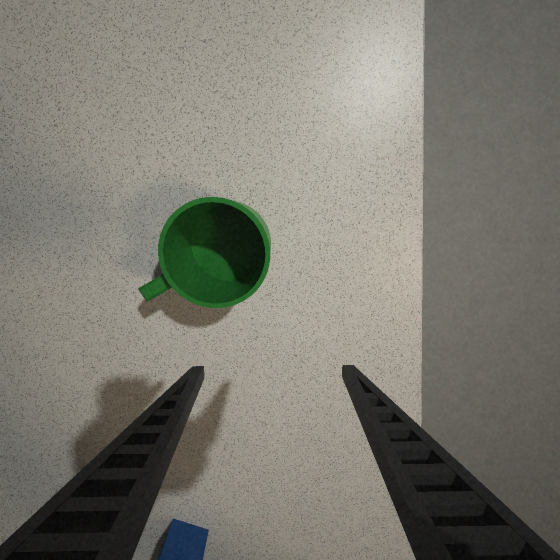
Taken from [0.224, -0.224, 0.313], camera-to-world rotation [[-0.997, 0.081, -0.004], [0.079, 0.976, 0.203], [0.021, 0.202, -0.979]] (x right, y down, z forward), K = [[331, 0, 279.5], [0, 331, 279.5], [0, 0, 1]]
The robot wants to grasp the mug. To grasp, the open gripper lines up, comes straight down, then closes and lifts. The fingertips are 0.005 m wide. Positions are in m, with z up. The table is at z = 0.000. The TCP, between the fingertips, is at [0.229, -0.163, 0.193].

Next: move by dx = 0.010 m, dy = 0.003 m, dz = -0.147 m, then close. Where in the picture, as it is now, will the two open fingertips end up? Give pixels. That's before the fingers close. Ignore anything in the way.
[228, 291] and [293, 291]

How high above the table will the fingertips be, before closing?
0.047 m

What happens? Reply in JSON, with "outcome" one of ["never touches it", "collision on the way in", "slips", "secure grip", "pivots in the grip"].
{"outcome": "collision on the way in"}

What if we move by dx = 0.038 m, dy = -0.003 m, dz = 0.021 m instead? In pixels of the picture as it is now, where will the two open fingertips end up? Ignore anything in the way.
[73, 404] and [239, 402]

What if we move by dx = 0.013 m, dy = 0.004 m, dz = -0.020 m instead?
[185, 361] and [304, 360]
